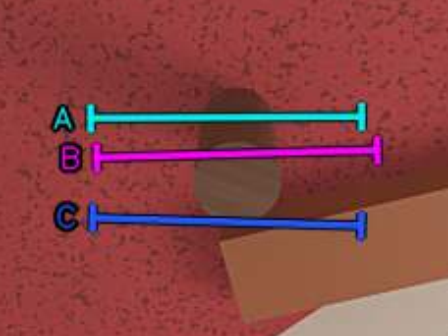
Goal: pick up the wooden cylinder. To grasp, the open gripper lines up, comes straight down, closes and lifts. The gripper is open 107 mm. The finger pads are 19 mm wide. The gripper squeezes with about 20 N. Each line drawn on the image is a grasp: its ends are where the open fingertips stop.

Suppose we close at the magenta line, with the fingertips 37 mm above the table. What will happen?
It's held firmly, and lifts cleanly.
